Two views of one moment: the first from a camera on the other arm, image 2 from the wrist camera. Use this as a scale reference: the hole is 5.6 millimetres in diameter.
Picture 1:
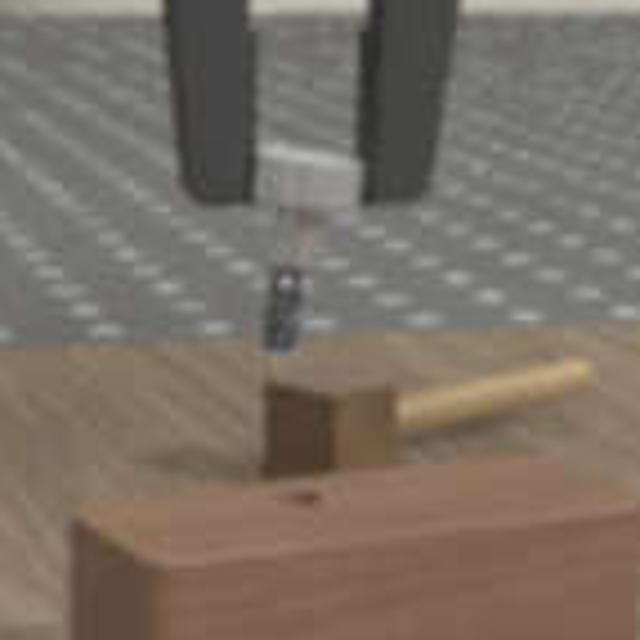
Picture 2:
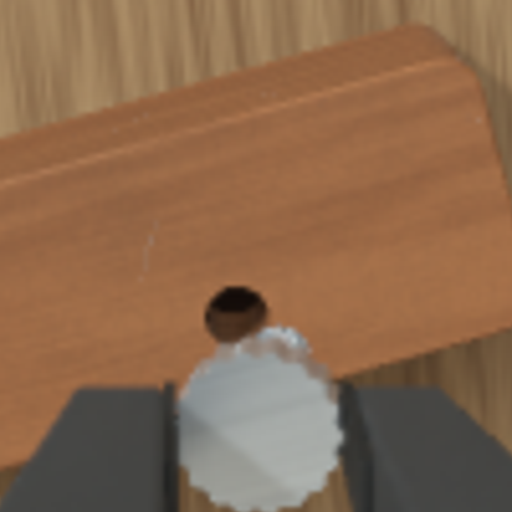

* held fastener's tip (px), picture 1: (278, 352)
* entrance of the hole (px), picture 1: (297, 498)
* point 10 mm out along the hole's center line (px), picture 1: (299, 410)
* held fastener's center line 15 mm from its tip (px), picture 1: (299, 214)
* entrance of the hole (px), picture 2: (237, 317)
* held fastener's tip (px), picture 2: (280, 355)
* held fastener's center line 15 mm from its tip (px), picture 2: (264, 409)
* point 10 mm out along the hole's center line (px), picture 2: (241, 349)
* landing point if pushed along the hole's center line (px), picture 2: (270, 301)
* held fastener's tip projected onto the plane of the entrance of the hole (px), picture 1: (275, 502)

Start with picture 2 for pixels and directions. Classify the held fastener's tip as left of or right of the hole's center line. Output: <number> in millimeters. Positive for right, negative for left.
3.0

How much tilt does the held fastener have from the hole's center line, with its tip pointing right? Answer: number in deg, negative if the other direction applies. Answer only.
7

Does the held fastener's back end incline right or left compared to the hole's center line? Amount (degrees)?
7° left

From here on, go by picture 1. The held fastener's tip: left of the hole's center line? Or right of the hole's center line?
left

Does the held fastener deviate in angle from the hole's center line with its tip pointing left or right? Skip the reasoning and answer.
left

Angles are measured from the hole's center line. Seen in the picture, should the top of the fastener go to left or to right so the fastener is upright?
left
